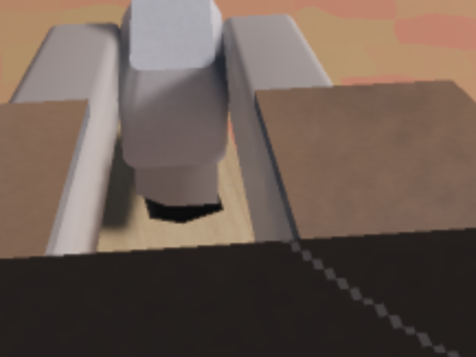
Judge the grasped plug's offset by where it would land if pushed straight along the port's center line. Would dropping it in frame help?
No
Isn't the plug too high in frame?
No
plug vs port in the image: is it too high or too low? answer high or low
low
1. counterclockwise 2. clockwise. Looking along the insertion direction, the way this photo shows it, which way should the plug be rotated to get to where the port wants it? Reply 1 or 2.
1
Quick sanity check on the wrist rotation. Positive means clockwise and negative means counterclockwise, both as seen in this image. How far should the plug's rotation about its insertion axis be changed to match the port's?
-19°
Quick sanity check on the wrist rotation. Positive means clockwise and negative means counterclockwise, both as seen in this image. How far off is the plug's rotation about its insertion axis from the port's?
19°
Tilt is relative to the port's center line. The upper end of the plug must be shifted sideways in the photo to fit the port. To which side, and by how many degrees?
Right, 15°
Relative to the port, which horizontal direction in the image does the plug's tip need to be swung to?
Left
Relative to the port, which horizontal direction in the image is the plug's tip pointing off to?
Right
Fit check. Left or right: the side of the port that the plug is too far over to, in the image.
Left
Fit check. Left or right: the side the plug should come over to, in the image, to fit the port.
Right
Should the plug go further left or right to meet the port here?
right
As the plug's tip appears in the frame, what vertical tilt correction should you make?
Tip tilted up
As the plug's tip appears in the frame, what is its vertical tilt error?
Tip tilted down
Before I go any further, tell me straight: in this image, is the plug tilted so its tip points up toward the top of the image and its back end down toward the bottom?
No
